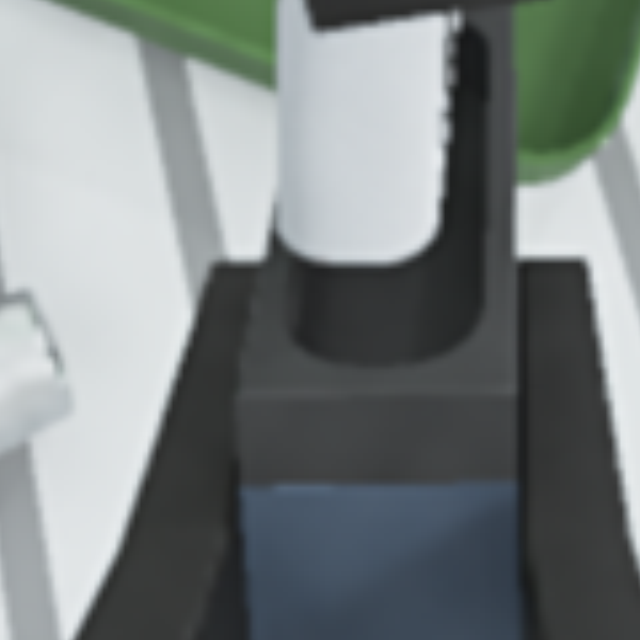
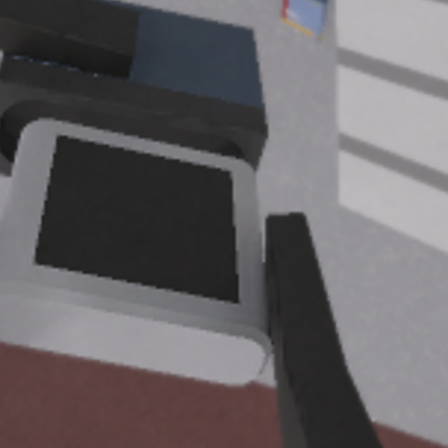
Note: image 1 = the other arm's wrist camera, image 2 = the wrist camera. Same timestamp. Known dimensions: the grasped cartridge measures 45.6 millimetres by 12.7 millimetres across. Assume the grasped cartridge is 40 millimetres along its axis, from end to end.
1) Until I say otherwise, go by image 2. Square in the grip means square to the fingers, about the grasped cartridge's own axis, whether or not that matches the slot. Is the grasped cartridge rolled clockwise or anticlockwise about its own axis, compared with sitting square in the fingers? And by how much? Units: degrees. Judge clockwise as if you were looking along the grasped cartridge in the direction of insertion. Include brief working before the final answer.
Across its leading end, its midline runs from (27, 137) to (246, 183)
Square in the fingers, that would run from (25, 163) to (251, 159)
So it's rolled about 16° clockwise
=> 16° clockwise

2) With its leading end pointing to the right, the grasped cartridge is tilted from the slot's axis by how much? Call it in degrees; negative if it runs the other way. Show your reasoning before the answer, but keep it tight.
Leading end at (138, 161)
30 mm back along its center line: (129, 286)
If it were straight, that would be at (130, 278)
The difference has a component of 0.3 px to the left
At about 6.18 px/mm, that's 0.3 / 6.18 = 0.0 mm
Its tail end leans asin(0.0 / 30) = 0° that way
=> 0

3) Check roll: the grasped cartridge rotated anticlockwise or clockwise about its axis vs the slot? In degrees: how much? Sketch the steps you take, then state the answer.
Across its leading end, its midline runs from (27, 137) to (246, 183)
Matched to the slot, that would run from (27, 139) to (247, 182)
So it's rolled about 1° clockwise
=> 1° clockwise

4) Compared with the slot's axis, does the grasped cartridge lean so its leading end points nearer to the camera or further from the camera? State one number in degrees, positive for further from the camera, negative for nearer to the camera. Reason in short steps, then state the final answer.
If it were straight, the grasped cartridge would be seen about 37° from end-on
It's seen about 40° from end-on
Its tail end leans 40 - 37 = 3° further from the camera, so its leading end points nearer to the camera
=> -3

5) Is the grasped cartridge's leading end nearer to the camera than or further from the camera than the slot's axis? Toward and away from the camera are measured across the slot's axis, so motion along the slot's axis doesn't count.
Nearer

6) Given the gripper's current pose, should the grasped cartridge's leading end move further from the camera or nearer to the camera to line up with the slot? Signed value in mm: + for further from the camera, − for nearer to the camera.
1.4

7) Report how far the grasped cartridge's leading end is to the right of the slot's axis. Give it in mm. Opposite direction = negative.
3.3

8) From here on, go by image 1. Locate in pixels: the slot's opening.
(397, 164)

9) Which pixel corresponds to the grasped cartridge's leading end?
(377, 103)

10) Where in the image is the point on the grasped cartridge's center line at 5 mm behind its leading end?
(378, 54)

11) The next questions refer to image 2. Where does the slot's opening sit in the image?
(121, 152)

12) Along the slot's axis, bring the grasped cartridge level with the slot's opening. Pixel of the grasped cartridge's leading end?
(139, 147)

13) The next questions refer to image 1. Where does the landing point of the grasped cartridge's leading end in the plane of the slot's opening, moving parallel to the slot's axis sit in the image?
(378, 143)

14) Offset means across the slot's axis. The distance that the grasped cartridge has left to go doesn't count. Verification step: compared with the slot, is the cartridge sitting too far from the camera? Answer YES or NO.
YES

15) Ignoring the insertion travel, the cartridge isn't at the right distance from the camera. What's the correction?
Bring it closer to the camera.
